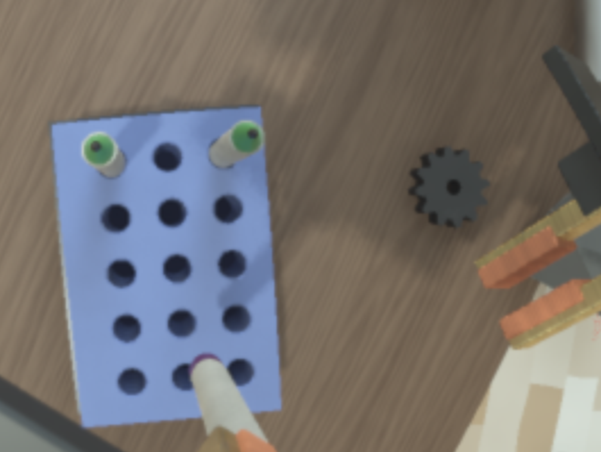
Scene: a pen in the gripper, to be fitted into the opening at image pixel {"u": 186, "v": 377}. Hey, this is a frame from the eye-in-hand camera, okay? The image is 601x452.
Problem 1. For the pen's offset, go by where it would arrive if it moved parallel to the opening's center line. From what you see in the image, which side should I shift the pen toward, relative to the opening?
The left
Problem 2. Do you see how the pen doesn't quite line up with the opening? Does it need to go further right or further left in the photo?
It needs to go further left.
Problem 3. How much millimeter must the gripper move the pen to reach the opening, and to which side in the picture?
2.8 mm to the left
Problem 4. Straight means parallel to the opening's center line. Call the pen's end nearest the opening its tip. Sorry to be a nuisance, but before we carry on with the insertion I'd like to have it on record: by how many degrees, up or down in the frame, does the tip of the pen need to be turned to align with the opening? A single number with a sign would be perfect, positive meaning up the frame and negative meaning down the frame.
+3°
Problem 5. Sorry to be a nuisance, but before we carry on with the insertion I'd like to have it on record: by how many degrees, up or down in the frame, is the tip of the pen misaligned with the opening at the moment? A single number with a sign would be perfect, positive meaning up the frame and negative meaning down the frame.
-3°
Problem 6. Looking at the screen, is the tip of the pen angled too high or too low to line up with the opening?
Too low
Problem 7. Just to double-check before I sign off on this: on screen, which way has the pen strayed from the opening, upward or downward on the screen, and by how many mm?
Upward, 17.7 mm
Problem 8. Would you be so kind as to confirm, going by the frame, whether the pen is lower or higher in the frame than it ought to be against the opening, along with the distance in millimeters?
Higher, 17.7 mm
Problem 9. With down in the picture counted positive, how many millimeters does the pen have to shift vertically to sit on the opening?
17.7 mm
